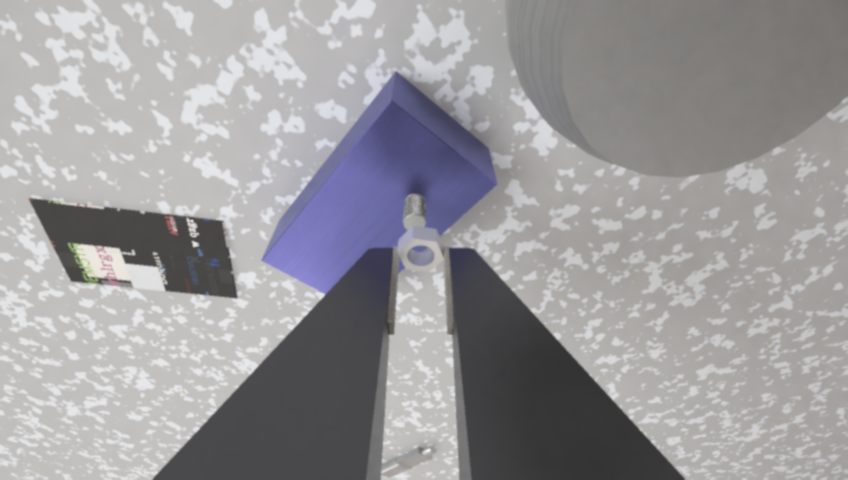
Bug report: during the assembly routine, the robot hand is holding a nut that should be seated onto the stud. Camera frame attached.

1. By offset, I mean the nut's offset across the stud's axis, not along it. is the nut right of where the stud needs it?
yes

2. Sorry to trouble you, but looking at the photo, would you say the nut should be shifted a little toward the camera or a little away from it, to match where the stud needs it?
away

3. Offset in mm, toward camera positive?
1 mm

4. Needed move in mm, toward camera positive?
-1 mm
